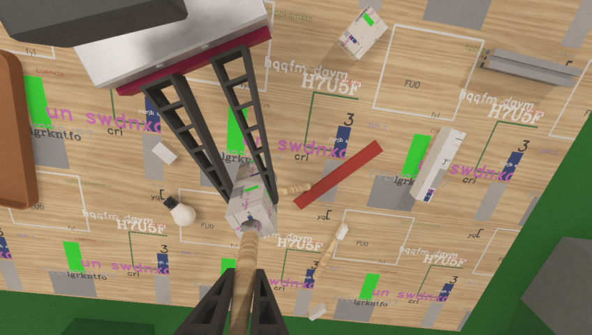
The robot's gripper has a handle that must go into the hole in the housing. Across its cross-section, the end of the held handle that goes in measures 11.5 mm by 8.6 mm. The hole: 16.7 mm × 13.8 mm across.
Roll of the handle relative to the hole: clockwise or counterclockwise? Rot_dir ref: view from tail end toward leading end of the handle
Clockwise

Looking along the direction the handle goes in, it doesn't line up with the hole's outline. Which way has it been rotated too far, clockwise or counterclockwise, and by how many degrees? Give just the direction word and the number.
clockwise 27

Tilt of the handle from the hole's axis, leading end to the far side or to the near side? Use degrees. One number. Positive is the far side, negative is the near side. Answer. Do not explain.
11

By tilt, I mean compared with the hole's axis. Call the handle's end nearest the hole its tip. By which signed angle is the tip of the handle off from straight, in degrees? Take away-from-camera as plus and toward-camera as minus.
+11°

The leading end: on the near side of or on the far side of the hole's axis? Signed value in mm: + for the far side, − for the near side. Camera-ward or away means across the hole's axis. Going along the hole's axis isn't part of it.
-3.6

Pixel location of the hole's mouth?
(251, 226)

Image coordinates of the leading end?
(250, 233)

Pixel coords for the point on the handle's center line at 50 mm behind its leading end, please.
(243, 287)

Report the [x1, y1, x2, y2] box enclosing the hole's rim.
[240, 219, 262, 234]

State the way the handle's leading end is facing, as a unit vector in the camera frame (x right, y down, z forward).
[-0.10, -0.29, 0.95]

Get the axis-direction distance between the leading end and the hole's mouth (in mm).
10.7 mm

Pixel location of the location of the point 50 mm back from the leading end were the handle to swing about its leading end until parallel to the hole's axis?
(241, 301)

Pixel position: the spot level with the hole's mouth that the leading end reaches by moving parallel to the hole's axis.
(252, 223)
